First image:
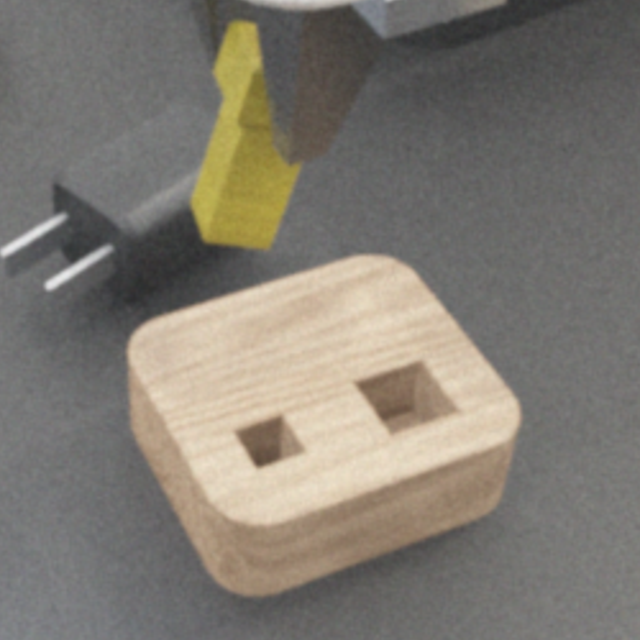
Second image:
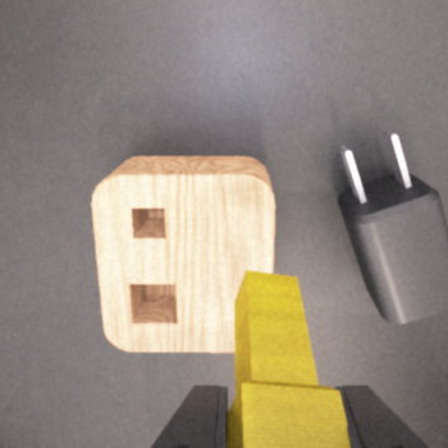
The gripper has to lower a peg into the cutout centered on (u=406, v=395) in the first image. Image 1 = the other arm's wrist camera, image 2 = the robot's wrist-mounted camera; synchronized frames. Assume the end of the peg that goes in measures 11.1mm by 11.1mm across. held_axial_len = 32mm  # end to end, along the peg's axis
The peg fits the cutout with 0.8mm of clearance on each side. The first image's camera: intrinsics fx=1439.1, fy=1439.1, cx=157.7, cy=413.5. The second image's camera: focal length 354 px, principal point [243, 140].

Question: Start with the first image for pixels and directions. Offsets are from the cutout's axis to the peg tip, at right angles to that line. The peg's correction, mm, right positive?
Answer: 30.9 mm
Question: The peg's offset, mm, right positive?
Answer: -30.9 mm
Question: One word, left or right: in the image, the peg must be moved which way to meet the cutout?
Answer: right
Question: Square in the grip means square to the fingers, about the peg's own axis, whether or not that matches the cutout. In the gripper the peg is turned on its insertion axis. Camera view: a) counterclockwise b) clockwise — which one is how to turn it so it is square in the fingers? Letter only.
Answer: a
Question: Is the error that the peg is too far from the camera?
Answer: Yes
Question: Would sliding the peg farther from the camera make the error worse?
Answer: Yes
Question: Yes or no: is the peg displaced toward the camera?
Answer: No
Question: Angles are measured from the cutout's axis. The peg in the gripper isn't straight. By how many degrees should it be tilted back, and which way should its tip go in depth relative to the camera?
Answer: 12°, tip away from the camera
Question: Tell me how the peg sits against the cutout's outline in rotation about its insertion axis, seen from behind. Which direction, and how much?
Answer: Clockwise, 13 degrees
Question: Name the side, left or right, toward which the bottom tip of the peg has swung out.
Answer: left
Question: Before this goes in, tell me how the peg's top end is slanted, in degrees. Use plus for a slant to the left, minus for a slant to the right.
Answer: -15°
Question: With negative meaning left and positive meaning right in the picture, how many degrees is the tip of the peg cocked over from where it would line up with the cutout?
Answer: -15°
